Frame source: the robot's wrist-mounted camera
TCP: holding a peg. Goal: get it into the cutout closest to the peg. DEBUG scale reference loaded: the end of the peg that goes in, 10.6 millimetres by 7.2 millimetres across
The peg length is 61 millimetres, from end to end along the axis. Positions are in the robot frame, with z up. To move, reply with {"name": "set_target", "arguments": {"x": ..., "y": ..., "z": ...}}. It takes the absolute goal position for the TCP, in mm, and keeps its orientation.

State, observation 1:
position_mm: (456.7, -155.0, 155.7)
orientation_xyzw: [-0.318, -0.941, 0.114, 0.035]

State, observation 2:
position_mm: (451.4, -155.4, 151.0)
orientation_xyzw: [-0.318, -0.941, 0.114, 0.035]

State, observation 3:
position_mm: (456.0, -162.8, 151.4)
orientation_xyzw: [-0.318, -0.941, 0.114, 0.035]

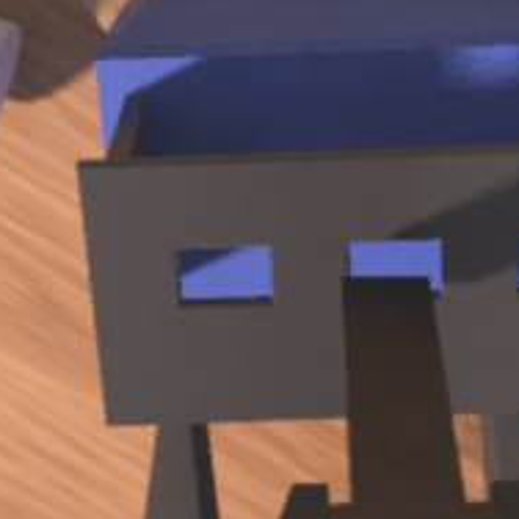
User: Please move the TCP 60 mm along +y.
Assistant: {"name": "set_target", "arguments": {"x": 456.0, "y": -102.8, "z": 151.4}}

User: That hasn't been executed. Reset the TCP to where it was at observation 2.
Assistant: {"name": "set_target", "arguments": {"x": 451.4, "y": -155.4, "z": 151.0}}

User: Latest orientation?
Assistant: [-0.318, -0.941, 0.114, 0.035]
